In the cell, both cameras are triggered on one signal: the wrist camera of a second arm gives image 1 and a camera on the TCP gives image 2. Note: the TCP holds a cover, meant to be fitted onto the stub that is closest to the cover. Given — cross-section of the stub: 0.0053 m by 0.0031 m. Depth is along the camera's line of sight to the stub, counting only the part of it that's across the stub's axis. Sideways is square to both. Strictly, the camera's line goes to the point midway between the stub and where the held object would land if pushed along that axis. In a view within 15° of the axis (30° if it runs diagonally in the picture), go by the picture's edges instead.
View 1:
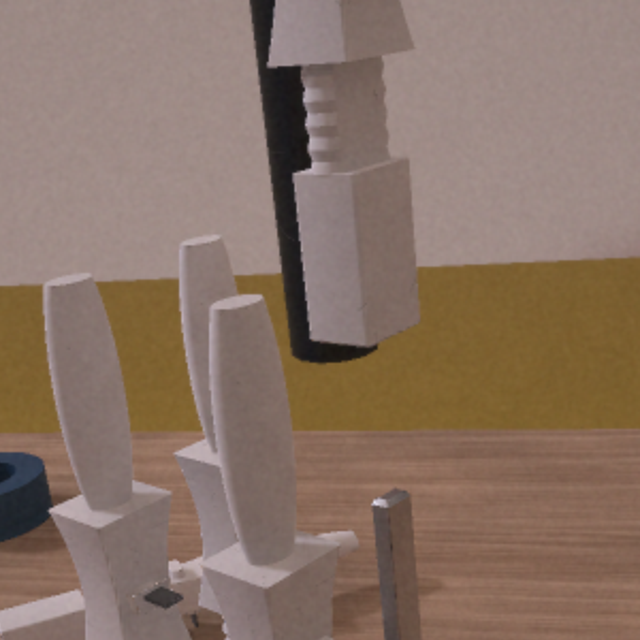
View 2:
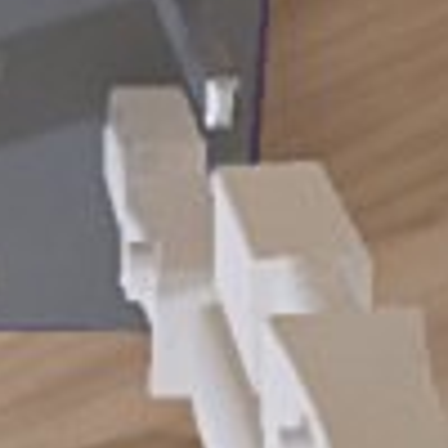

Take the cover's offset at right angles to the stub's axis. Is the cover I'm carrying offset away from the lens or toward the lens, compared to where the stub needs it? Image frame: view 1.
It's offset toward the lens.
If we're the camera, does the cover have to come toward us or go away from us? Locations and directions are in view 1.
away from us
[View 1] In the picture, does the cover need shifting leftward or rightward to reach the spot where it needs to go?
It needs shifting rightward.
